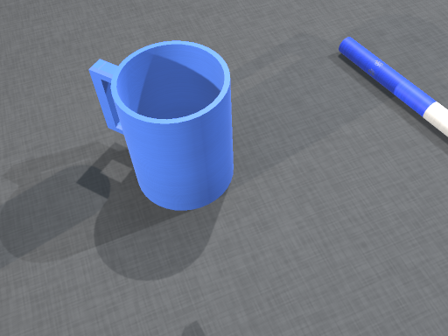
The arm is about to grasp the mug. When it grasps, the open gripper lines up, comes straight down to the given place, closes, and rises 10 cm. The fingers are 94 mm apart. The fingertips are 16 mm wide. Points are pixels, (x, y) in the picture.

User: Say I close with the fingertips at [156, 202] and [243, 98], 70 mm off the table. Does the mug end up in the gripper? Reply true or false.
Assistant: false
